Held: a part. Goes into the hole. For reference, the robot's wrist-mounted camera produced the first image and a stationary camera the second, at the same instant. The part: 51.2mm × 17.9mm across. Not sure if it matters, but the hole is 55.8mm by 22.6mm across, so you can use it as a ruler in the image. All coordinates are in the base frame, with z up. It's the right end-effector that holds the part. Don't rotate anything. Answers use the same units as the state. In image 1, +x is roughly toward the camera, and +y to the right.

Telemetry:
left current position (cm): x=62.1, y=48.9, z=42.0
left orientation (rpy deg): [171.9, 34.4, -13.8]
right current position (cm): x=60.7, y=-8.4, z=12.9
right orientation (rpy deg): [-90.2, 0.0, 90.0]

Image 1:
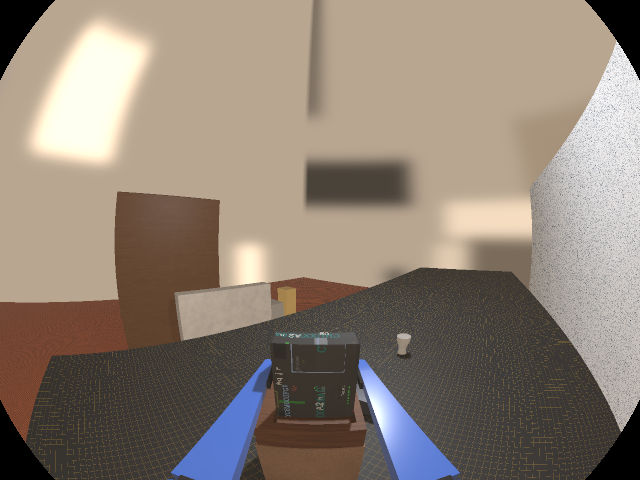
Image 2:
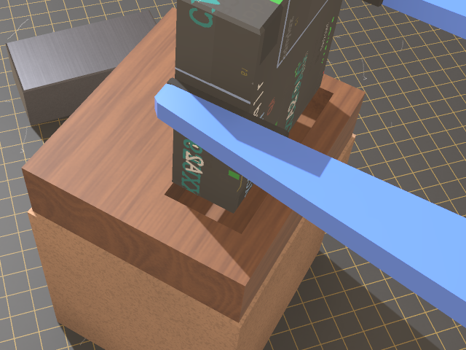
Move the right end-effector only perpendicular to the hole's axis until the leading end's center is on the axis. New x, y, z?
x=60.8, y=-8.4, z=12.9

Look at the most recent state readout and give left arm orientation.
[171.9, 34.4, -13.8]
